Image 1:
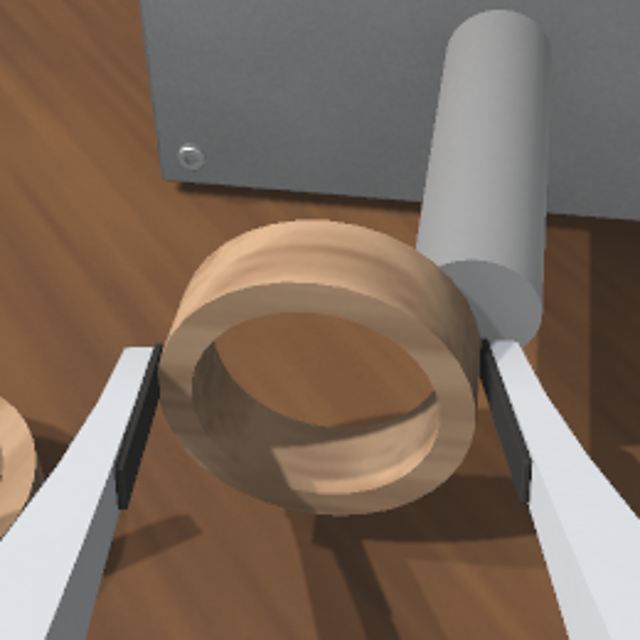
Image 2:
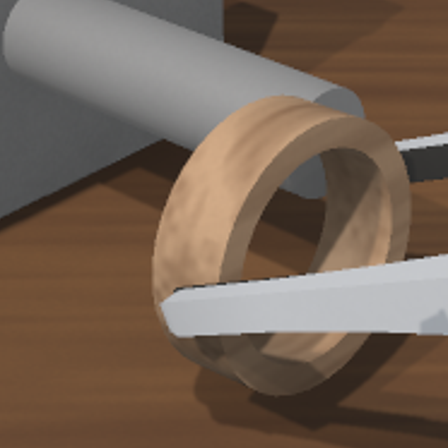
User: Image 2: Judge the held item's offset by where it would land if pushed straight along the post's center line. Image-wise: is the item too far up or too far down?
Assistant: Too far down
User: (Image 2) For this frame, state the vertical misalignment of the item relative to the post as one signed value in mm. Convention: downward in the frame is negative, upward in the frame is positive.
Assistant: -12.7 mm
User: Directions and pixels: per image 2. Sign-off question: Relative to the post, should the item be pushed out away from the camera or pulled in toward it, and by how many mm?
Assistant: Out away from the camera, 9.2 mm
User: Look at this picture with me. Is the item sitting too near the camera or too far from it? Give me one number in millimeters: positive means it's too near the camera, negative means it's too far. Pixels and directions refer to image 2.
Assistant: +9.2 mm
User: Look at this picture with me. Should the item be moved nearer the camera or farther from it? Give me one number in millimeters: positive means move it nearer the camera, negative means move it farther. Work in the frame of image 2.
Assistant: -9.2 mm
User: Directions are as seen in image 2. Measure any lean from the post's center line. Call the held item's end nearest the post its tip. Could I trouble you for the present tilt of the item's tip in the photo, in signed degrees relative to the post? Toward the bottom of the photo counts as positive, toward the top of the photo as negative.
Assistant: +2.0°
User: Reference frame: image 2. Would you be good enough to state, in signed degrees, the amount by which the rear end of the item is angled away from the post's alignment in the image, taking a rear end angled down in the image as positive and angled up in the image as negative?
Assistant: -2.0°
